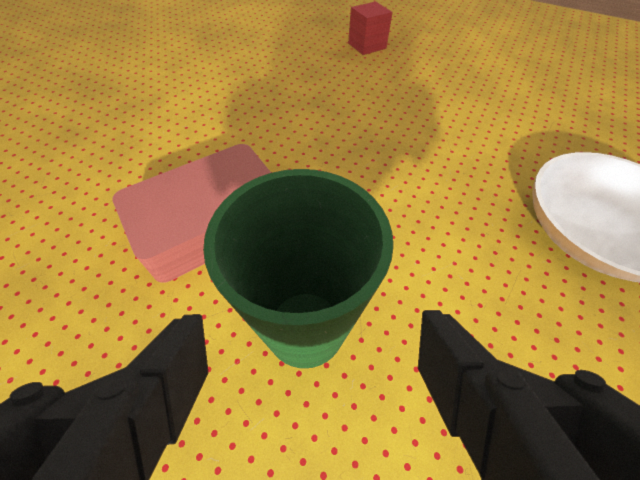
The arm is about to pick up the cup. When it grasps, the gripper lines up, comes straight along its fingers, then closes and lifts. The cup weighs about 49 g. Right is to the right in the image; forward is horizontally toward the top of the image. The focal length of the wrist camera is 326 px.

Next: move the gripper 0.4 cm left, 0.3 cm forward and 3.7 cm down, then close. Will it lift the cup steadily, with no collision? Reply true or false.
false

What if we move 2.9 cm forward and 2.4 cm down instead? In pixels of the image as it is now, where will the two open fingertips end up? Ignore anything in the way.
(237, 288) and (390, 285)

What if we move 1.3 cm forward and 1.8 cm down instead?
(226, 324) and (399, 321)

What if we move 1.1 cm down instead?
(215, 355) and (410, 351)

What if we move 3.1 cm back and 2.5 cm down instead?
(209, 474) and (414, 468)
